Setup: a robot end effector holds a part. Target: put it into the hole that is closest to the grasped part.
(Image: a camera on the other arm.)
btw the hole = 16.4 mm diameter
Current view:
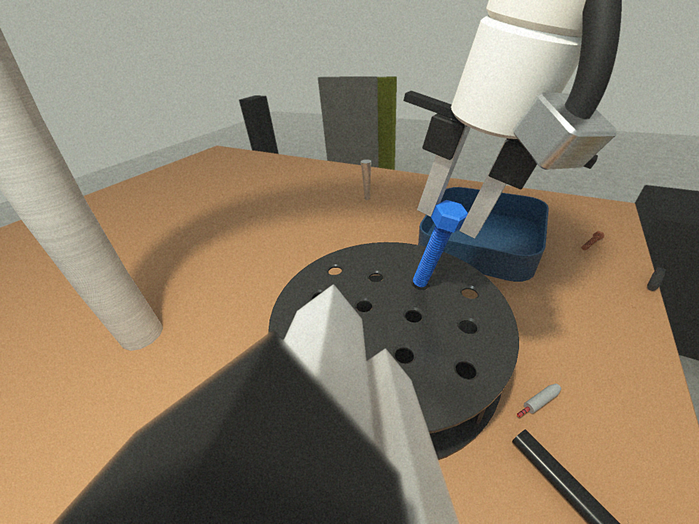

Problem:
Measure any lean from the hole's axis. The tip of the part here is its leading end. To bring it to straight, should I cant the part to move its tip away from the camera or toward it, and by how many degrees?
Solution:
Tip toward the camera, 6°
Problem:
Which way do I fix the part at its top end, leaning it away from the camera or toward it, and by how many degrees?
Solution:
Away from the camera, 6°
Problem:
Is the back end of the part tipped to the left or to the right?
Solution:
right
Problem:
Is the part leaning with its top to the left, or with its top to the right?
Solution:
Top to the right
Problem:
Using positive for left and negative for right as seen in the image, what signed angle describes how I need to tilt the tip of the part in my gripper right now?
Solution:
-13°
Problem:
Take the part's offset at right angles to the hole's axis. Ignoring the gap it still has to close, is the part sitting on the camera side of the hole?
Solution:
Yes
